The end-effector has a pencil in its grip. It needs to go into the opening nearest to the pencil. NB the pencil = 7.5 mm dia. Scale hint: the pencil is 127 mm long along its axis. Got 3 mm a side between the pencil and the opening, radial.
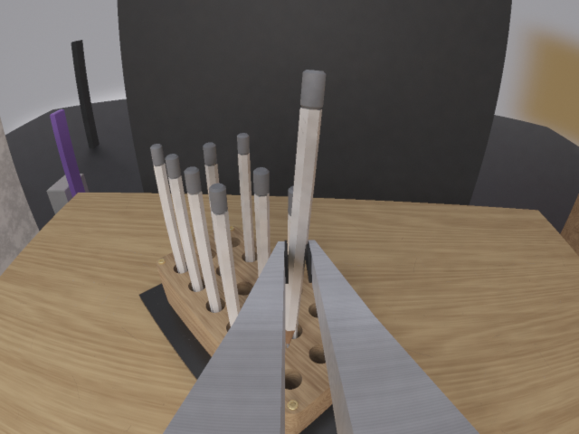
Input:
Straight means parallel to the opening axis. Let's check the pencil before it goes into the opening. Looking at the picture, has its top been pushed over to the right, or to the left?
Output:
Right

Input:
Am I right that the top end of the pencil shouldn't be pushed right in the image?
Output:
Yes

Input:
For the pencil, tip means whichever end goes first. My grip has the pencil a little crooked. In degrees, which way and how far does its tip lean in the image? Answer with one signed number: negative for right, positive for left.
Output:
3°

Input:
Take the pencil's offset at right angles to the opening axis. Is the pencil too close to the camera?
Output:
No.

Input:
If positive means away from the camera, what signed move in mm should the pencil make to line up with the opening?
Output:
-7 mm

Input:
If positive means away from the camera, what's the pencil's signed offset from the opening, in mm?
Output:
+7 mm

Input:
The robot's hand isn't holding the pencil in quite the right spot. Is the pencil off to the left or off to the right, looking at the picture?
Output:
It's off to the left.

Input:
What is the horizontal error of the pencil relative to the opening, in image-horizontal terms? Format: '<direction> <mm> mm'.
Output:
left 2 mm

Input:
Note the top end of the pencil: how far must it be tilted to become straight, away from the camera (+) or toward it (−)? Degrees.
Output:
-7°

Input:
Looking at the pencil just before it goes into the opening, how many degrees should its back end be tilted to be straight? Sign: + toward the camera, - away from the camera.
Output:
+7°

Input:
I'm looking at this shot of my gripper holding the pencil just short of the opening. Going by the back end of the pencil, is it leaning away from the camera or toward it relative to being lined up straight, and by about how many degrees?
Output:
Away from the camera, 7°
